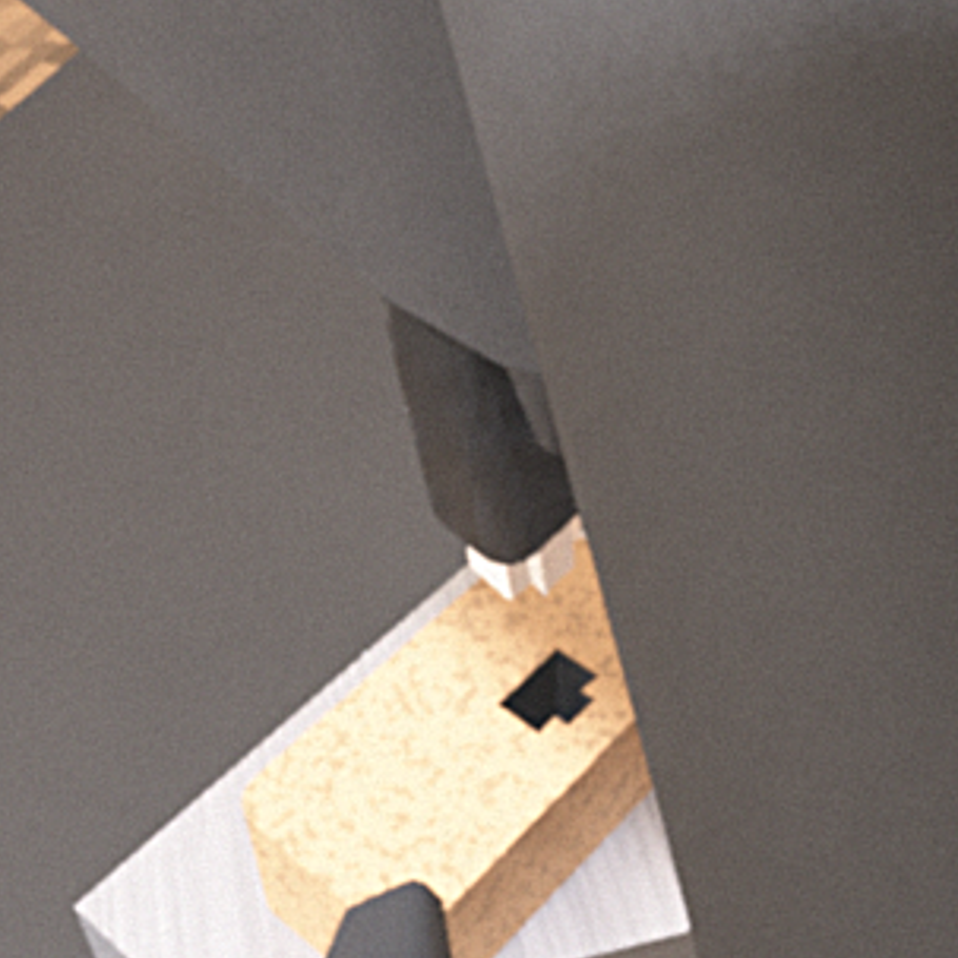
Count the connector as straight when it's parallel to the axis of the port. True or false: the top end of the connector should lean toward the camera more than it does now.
False
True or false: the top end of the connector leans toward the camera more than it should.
True
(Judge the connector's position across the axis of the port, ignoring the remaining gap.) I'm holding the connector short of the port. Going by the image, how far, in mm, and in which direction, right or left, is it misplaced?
2.3 mm, left
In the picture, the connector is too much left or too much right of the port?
Too much left
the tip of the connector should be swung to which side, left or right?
left
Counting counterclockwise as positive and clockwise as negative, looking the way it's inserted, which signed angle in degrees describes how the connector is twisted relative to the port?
-4.7°
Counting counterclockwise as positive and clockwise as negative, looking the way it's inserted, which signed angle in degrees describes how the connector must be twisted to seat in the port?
4.7°
